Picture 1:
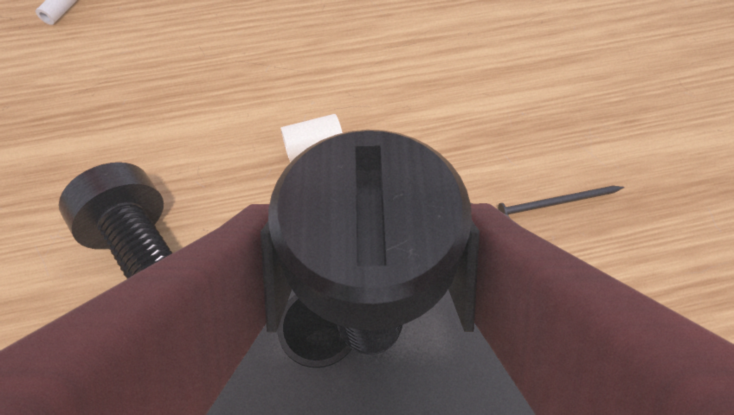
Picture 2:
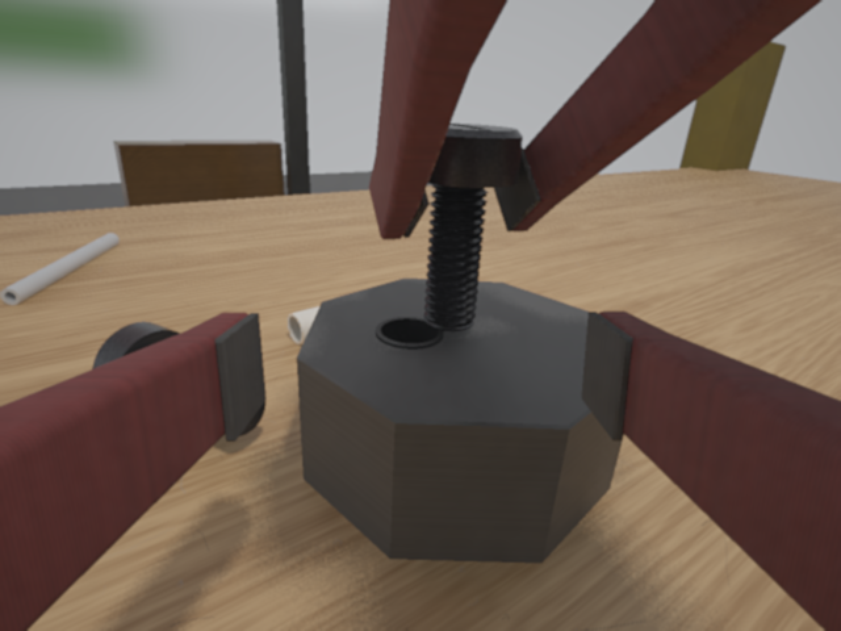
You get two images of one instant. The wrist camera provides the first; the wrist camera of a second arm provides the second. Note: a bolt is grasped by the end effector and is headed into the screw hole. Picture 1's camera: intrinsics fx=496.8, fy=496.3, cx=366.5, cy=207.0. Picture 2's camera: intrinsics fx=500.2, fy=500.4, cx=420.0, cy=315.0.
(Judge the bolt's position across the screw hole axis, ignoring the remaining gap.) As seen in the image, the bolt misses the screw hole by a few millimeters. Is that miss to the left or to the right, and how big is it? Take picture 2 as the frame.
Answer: To the right, 14.4 mm
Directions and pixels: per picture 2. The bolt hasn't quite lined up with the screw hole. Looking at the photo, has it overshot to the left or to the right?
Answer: It has overshot to the right.
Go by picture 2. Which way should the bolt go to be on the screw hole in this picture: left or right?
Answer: left
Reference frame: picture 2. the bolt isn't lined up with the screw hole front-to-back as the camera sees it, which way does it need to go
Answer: forward, toward the camera
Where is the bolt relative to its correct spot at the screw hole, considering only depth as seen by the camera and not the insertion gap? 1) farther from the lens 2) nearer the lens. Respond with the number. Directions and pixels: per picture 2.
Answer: 1
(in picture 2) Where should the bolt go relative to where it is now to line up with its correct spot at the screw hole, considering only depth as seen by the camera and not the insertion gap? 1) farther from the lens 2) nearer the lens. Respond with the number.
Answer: 2
